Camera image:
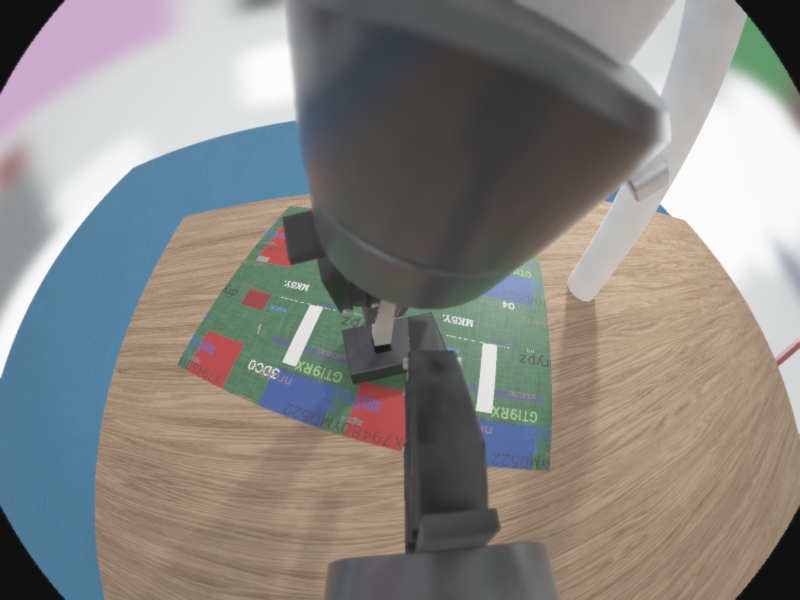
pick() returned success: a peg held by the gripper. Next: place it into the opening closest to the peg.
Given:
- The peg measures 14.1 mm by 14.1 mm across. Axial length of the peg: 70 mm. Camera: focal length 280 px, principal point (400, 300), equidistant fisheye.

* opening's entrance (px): (382, 344)
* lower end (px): (381, 337)
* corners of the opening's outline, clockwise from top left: (371, 338), (388, 335), (392, 349), (375, 353)
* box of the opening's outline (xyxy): [371, 335, 392, 353]
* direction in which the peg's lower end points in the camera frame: [-0.09, 0.57, 0.81]
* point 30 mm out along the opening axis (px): (381, 326)
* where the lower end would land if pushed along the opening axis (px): (381, 341)
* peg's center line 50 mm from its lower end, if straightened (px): (380, 302)
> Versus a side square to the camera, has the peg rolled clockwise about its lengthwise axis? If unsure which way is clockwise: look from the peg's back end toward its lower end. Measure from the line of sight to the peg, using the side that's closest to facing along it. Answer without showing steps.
no
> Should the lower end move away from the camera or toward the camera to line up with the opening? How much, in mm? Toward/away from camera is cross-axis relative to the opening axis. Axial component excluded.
toward, 2.7 mm
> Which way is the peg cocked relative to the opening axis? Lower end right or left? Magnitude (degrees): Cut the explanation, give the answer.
left, 2°
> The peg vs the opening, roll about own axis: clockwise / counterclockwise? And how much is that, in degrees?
clockwise, 3°
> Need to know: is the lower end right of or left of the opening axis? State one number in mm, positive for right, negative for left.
-0.4
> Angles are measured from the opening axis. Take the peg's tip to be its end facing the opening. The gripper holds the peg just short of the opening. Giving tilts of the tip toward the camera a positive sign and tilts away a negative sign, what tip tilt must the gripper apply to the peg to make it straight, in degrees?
+3°
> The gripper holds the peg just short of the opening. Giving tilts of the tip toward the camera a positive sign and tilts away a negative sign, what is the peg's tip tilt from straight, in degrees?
-3°
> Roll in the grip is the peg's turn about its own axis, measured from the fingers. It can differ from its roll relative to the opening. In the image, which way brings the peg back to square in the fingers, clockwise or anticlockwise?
anticlockwise
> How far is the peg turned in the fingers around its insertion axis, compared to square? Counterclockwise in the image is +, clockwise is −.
-7°
